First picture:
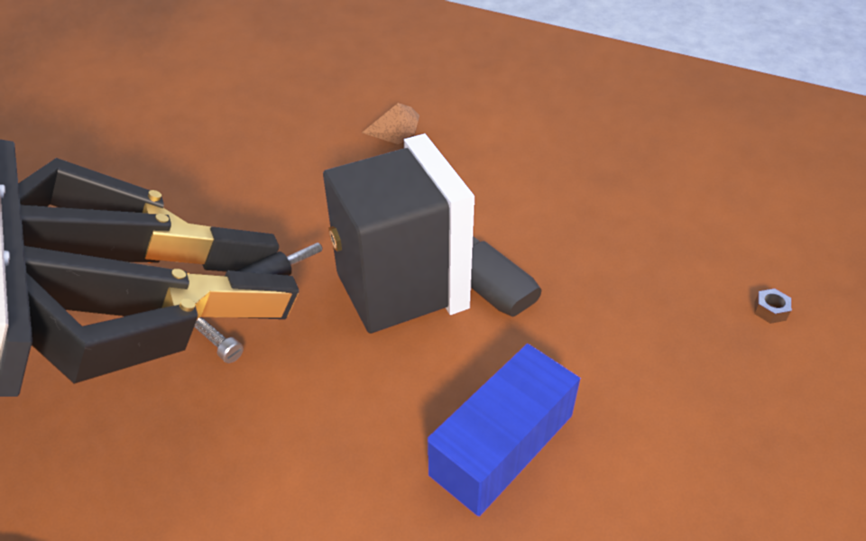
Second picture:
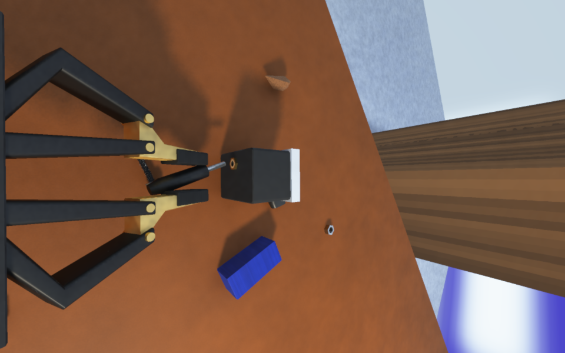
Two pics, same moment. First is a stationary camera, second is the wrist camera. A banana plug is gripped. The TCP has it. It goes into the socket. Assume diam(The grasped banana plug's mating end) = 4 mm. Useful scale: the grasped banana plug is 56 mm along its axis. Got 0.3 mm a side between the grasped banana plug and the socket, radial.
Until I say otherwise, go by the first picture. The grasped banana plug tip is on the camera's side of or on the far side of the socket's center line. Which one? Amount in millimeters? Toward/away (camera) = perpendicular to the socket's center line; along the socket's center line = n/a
Far side, 1.6 mm

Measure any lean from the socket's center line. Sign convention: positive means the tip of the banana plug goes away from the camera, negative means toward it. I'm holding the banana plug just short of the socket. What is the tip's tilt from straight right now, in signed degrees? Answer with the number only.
20

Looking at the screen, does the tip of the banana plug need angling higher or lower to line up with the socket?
Lower

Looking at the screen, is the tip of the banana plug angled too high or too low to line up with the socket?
Too high
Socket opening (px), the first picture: x=332, y=239
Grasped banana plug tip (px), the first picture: x=320, y=246
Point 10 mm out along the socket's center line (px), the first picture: x=309, y=246
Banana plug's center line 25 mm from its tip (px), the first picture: x=269, y=270
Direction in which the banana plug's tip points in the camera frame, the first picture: [0.71, -0.39, 0.59]
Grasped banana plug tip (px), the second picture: x=224, y=163
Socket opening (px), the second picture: x=232, y=163
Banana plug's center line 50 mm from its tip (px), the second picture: x=160, y=186
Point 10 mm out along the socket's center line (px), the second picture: x=220, y=163
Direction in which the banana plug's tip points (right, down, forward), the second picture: [0.62, -0.34, 0.70]
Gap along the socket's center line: 5.6 mm
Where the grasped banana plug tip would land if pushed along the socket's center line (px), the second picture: x=231, y=163
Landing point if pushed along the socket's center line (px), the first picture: x=333, y=242
